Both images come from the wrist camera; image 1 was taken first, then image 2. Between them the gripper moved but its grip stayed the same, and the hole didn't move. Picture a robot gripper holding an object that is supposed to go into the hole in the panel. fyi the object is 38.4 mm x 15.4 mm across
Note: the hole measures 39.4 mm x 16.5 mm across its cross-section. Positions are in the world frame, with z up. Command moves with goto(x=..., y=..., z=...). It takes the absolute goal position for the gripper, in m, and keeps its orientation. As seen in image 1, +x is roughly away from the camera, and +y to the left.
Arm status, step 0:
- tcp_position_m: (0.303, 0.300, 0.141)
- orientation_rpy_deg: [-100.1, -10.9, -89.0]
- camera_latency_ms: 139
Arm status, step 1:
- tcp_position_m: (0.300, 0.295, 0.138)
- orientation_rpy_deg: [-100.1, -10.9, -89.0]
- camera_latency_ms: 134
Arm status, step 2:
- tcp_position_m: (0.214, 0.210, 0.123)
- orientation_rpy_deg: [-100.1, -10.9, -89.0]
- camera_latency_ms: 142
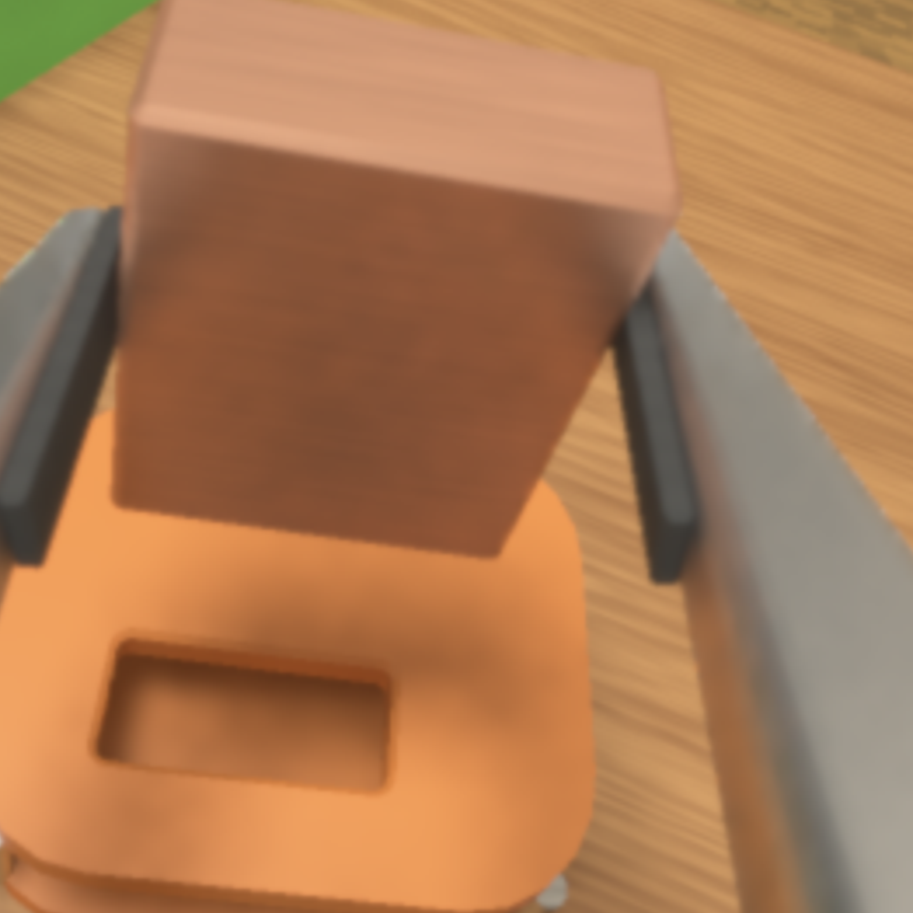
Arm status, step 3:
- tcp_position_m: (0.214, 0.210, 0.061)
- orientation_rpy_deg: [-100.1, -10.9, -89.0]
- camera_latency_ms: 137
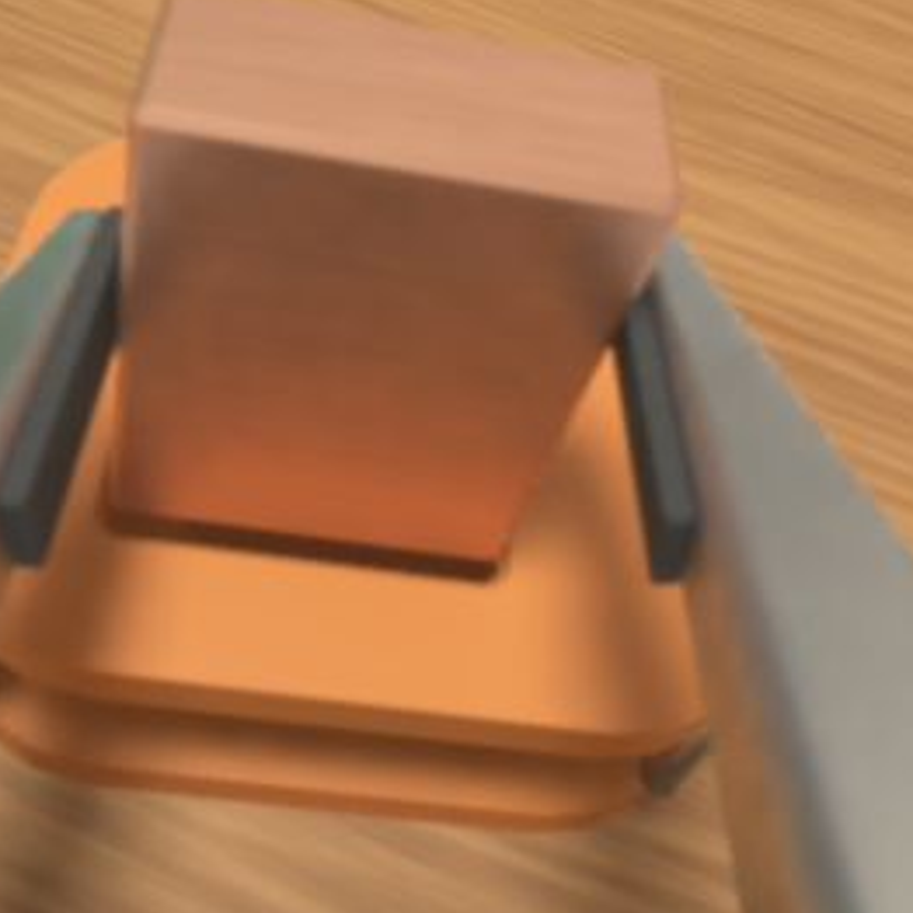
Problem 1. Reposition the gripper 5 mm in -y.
goto(x=0.214, y=0.205, z=0.061)
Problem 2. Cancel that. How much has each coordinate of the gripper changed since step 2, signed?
(0.000, 0.000, -0.062)
